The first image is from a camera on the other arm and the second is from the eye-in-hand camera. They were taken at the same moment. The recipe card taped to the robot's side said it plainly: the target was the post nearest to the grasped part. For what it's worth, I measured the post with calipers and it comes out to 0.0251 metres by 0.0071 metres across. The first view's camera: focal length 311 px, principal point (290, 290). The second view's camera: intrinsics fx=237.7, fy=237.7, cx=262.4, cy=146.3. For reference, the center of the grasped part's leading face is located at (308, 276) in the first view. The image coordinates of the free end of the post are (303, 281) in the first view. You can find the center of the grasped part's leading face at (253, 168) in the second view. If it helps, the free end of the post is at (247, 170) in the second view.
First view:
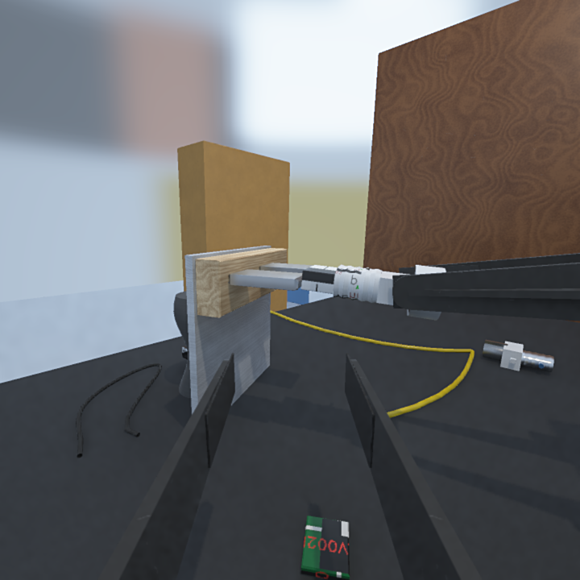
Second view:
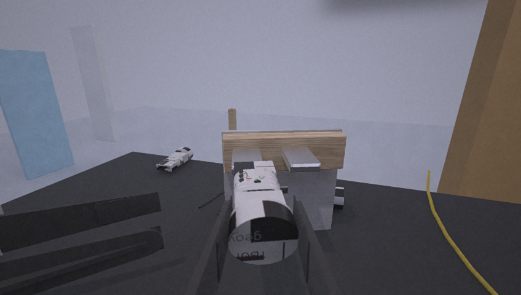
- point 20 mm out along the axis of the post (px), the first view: (335, 284)
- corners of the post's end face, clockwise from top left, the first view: (297, 279), (308, 274), (308, 283), (297, 290)
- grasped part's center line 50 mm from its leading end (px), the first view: (390, 287)
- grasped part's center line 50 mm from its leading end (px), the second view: (259, 207)
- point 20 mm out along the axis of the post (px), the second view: (248, 182)
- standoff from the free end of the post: 2 mm
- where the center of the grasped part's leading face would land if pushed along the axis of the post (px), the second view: (253, 167)
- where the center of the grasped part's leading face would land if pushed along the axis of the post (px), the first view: (305, 276)
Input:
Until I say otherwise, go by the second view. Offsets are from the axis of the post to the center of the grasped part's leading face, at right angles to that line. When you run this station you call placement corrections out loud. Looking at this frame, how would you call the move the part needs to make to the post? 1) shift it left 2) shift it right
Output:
1
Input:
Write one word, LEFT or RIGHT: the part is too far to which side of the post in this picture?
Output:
RIGHT
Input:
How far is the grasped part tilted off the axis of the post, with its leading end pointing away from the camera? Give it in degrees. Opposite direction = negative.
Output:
-3.4
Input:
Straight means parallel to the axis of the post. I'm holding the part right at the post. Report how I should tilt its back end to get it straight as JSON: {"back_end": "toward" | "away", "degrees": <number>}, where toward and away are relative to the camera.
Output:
{"back_end": "toward", "degrees": 3.4}
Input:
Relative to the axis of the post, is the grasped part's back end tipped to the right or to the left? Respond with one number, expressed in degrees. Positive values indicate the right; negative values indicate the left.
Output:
0.3
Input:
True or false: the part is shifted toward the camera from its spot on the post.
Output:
True
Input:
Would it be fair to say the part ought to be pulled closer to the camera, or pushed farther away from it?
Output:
pushed
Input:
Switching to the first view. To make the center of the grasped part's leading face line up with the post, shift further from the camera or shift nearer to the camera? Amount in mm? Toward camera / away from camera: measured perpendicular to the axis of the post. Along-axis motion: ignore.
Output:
nearer, 4 mm
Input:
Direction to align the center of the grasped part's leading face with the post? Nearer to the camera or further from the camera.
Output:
nearer
